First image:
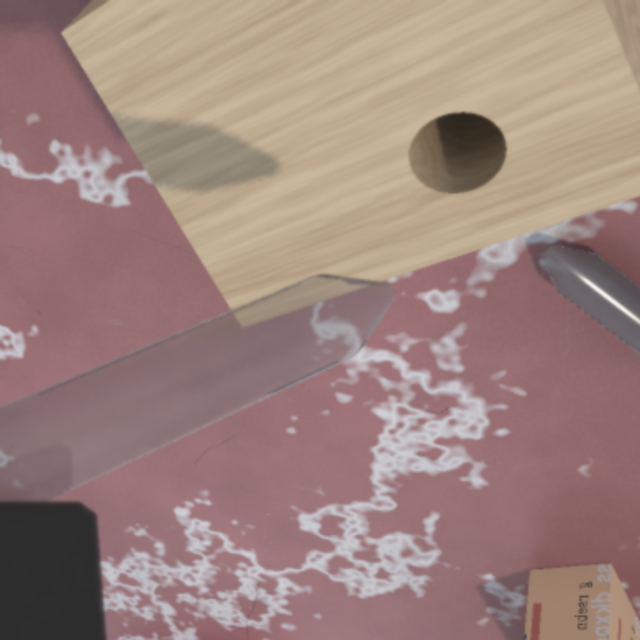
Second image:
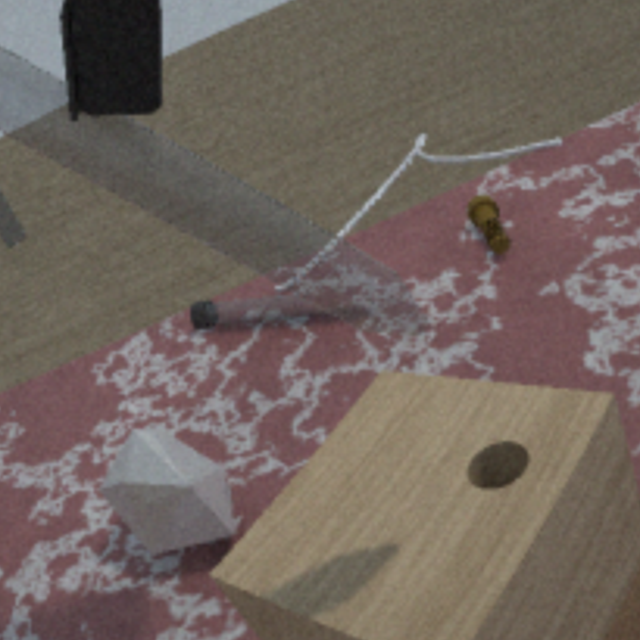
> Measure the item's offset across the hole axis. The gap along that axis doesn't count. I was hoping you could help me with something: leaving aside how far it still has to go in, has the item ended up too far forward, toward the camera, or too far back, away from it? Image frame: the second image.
forward
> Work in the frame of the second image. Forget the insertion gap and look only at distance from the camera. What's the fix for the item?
Move it away from the camera.
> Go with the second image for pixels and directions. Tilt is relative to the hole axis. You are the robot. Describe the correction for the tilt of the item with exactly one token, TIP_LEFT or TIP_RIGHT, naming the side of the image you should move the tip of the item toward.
TIP_LEFT
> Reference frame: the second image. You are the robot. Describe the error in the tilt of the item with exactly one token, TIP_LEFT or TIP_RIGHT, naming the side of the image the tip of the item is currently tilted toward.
TIP_RIGHT
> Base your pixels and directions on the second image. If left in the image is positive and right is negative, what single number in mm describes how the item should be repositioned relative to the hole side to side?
-2.6 mm
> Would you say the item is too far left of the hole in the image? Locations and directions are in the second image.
Yes
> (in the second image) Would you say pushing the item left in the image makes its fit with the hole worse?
Yes
